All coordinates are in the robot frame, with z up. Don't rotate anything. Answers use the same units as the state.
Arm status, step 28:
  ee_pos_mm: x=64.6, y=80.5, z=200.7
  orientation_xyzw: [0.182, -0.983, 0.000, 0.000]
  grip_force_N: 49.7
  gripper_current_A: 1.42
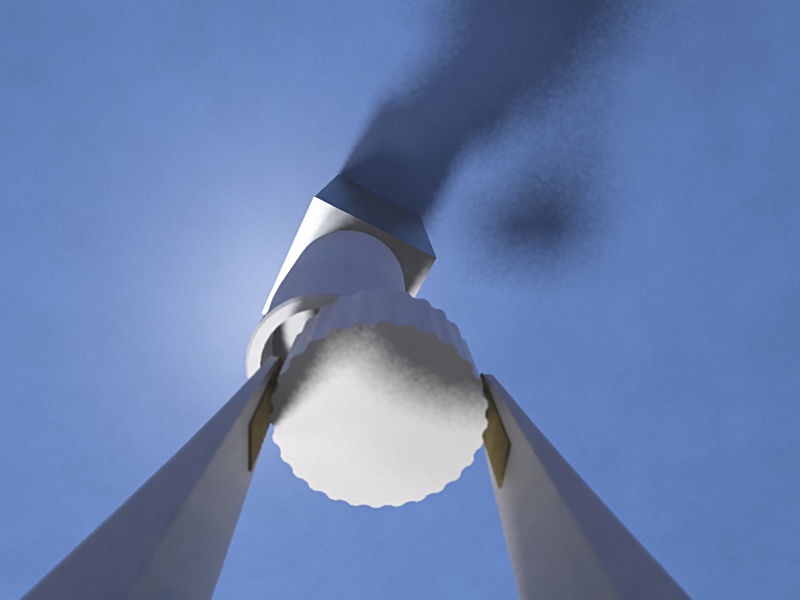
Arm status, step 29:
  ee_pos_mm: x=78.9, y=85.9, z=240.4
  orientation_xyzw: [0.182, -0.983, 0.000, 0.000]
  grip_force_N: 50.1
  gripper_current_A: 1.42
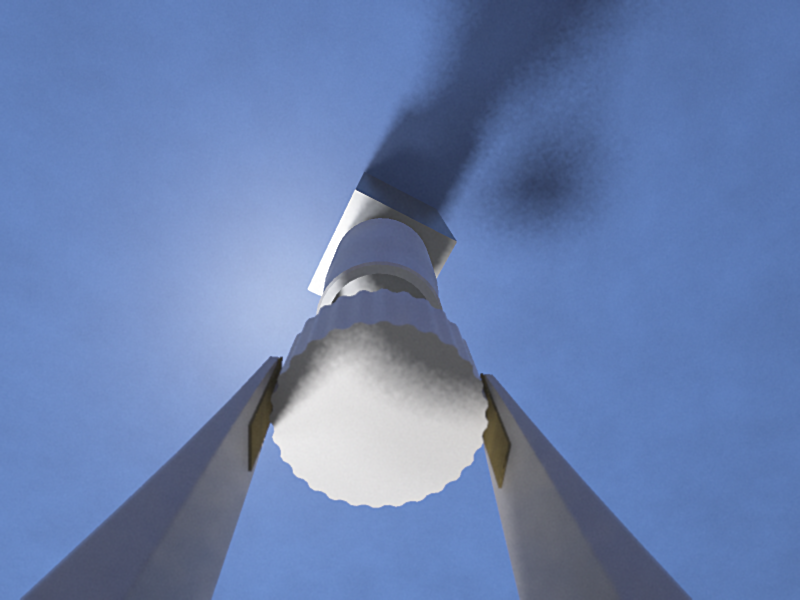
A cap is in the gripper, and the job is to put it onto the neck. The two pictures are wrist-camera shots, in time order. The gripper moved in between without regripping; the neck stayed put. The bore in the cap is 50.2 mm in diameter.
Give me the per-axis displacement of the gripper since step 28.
x=14.3, y=5.4, z=39.7
